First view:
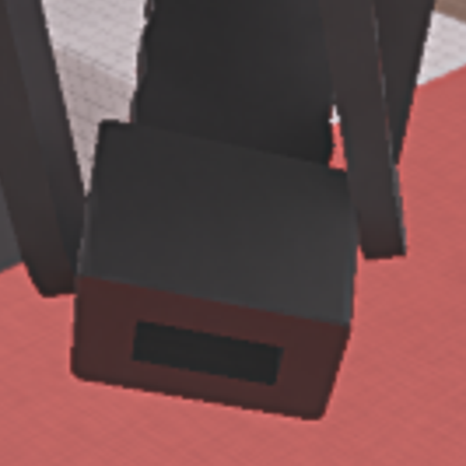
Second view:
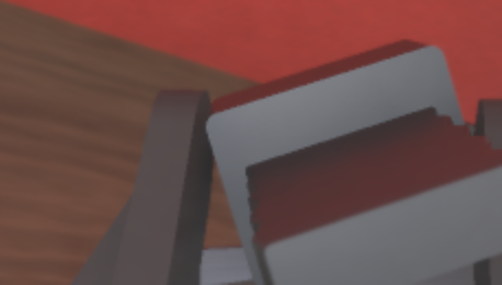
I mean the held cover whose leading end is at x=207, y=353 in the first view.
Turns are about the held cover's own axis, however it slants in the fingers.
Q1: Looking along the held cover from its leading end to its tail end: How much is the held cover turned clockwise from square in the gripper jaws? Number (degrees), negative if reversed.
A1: 19
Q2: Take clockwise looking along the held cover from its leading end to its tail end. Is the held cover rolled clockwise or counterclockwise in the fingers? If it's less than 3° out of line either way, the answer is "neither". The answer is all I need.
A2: Clockwise
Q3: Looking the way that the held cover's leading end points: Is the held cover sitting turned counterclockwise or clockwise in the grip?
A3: Counterclockwise
